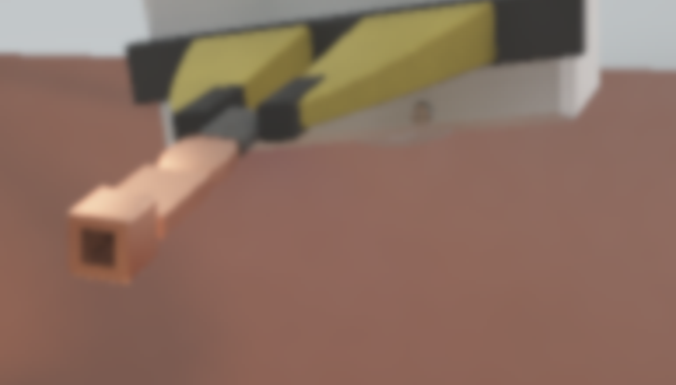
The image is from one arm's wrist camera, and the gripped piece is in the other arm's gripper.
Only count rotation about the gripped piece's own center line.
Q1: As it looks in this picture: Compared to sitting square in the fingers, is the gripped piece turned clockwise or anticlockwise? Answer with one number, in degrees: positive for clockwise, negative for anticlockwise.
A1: 12

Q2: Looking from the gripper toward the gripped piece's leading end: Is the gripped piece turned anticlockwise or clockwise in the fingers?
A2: Anticlockwise

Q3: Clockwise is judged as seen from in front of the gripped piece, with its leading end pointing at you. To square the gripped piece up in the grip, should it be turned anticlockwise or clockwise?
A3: Anticlockwise
